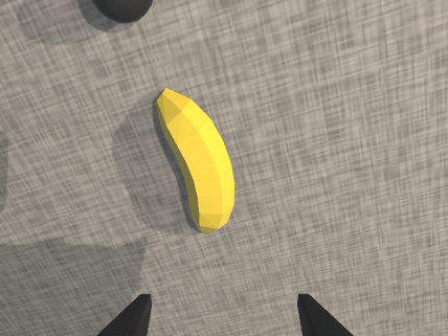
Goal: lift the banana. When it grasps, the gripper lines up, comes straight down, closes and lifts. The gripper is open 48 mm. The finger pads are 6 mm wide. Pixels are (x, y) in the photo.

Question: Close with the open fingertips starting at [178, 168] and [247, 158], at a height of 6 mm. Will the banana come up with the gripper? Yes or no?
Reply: Yes
